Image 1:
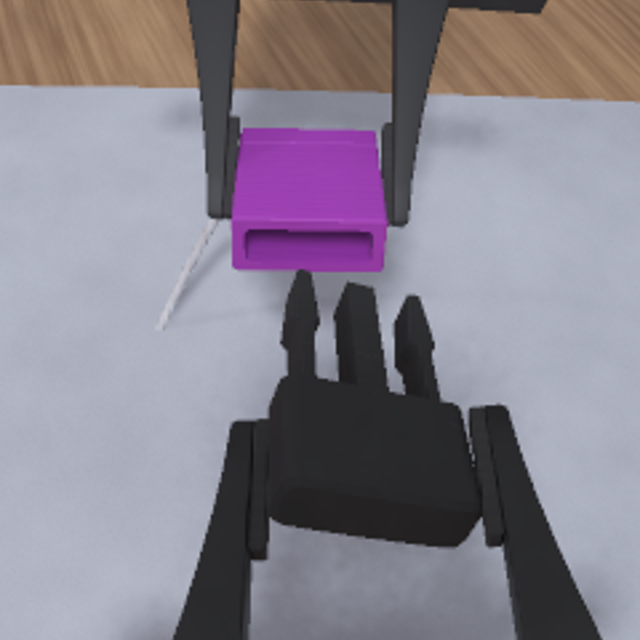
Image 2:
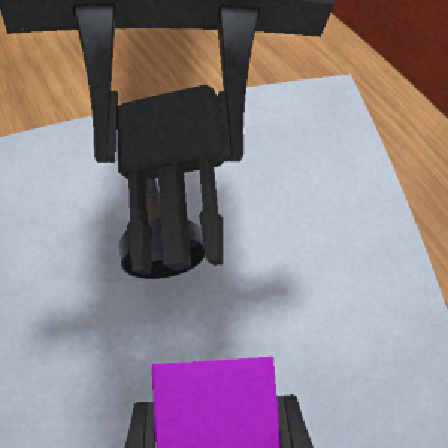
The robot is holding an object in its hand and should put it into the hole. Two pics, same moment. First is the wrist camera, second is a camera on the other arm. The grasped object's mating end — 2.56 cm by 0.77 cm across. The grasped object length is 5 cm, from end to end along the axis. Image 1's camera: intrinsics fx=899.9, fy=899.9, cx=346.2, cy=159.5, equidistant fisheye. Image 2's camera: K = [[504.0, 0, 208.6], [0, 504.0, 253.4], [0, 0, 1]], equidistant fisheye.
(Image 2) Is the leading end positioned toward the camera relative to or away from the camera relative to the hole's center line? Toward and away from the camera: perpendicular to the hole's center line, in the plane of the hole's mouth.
Toward

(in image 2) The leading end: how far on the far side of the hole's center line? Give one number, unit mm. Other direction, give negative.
-7.8
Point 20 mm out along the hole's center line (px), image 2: (207, 290)
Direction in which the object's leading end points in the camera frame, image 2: [0.08, 0.98, -0.20]

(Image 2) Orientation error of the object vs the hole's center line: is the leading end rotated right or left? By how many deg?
Right, 1.1°

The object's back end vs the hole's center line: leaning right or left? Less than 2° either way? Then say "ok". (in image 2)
ok
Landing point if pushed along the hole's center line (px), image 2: (182, 361)

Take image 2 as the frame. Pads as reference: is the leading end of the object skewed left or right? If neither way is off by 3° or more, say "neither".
neither
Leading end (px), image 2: (177, 267)
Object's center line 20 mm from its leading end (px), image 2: (172, 195)
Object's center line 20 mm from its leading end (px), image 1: (361, 374)
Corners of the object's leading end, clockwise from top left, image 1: (298, 268), (420, 296), (405, 328), (285, 301)

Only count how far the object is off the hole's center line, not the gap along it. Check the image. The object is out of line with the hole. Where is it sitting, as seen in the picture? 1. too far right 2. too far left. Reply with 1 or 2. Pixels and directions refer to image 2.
2

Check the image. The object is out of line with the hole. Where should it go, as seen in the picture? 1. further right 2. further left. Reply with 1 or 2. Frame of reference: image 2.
1
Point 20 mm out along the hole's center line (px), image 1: (309, 312)

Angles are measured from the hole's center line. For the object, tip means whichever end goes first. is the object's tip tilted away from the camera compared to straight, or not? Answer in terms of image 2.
yes

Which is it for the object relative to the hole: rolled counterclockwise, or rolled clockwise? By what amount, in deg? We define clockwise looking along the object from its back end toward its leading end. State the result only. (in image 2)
Clockwise, 15.6°

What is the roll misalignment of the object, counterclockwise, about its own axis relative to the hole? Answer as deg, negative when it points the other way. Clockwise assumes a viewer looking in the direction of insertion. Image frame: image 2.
-15.6
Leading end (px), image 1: (353, 299)

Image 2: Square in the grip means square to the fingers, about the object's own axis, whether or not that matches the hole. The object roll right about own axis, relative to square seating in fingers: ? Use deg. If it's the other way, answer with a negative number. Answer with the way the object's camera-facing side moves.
-21.7
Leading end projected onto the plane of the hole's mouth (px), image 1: (347, 216)
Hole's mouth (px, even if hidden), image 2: (212, 362)
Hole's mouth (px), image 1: (308, 246)

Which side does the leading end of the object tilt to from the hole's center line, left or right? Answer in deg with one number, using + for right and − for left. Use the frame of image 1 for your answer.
-1.3
